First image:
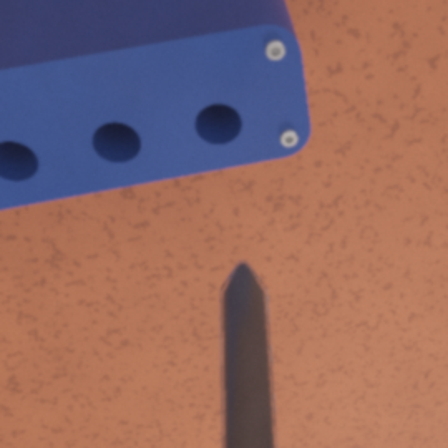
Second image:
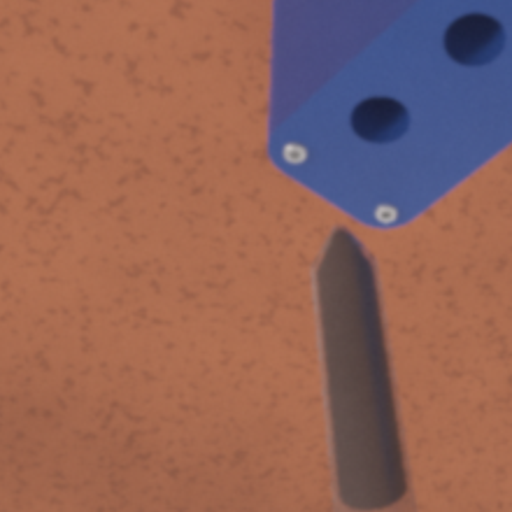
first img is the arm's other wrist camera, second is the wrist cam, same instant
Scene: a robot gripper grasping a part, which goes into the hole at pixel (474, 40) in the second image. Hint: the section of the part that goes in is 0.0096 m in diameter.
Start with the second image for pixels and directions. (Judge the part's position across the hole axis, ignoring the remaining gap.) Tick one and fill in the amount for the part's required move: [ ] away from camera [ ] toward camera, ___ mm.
Toward camera, 7.2 mm
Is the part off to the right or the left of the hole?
It's off to the left.
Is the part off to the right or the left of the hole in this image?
The left
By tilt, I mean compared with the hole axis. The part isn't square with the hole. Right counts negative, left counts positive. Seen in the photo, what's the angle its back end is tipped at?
-4°
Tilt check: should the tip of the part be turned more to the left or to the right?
right
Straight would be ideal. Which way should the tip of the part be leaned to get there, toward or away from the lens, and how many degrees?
Toward the lens, 3°
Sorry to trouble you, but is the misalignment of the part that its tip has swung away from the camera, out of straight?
Yes
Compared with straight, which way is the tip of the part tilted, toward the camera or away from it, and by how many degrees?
Away from the camera, 3°
